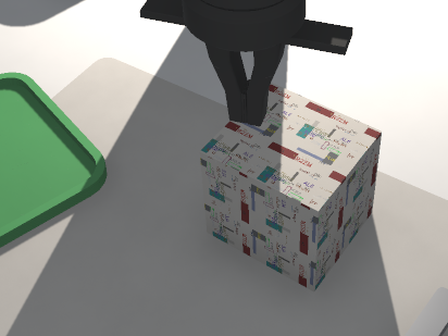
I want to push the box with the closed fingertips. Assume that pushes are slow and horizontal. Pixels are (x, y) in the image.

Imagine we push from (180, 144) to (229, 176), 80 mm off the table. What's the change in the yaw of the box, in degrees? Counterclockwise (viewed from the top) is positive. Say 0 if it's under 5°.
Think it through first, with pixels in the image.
In the image, it goes mostly right.
The center of mass is at (291, 183). Projected to the push's height, it's at (291, 156).
The push's line passes below the center of mass.
Pushing right, below the center of mass, turns it counterclockwise.
Answer: 22
